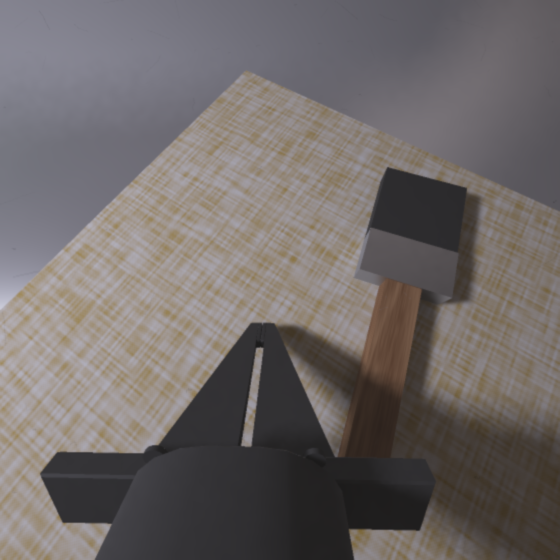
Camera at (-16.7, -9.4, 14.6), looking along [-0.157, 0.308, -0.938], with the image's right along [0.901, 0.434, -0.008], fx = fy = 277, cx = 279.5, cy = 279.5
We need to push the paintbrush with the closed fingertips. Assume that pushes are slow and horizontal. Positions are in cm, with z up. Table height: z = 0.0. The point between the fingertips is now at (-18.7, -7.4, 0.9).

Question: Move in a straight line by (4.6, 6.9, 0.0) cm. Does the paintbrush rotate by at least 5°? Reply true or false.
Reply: true

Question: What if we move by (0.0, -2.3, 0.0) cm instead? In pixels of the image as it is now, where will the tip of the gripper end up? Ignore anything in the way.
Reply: (240, 369)
